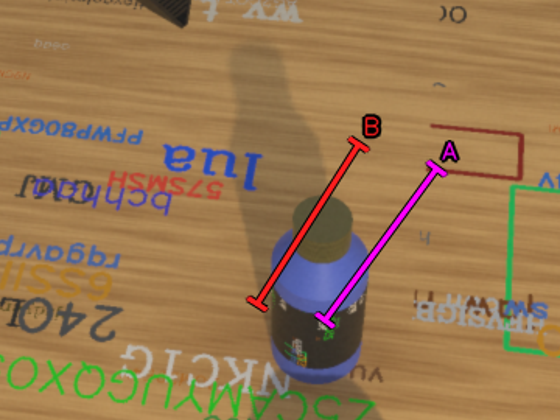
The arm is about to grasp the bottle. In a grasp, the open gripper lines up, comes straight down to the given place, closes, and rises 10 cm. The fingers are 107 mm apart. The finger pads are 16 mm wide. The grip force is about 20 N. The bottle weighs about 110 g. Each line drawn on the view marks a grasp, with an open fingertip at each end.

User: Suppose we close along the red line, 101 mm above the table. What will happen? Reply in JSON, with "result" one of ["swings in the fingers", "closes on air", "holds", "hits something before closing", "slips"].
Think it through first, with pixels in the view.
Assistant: Open fingertips: (257, 303) and (358, 144)
Way in: clear.
The fingers overlap it by 9 mm from their tips.
Width at the pads: 27 mm
Once gripped, the pads press on it head-on.
Weight: about 110 g
Center of mass: (318, 294), 8 mm horizontally from the middle of where it's gripped
The pads can hold that.
Answer: {"result": "holds"}
